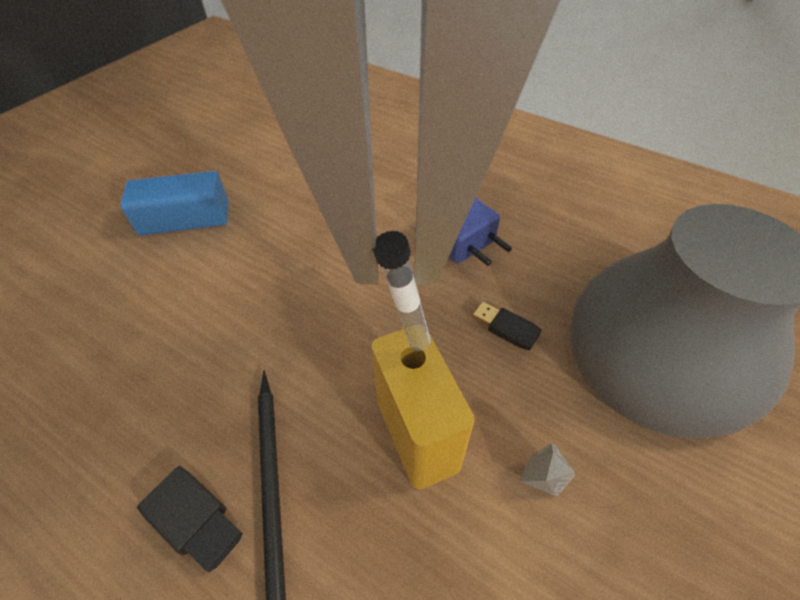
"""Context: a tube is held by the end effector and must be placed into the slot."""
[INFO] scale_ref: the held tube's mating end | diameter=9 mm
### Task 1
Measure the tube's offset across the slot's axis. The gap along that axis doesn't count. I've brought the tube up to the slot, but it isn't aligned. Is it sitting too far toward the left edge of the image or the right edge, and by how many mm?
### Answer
The right edge, 2.7 mm
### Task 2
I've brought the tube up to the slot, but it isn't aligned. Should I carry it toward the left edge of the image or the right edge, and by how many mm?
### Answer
The left edge, 2.7 mm
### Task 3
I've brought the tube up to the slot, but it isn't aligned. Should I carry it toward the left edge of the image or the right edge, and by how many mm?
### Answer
The left edge, 2.7 mm
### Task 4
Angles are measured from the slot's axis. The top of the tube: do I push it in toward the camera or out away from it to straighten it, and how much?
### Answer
Out away from the camera, 6 degrees
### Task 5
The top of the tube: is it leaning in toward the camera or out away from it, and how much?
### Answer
In toward the camera, 6 degrees
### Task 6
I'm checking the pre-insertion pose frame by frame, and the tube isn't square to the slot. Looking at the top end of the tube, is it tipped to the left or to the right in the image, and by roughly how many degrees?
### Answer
To the left, about 9°
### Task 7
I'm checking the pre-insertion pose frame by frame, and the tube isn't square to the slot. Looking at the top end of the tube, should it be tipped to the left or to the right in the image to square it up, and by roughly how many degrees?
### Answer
To the right, about 9°
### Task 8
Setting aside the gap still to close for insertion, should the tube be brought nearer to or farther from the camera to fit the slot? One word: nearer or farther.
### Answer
nearer
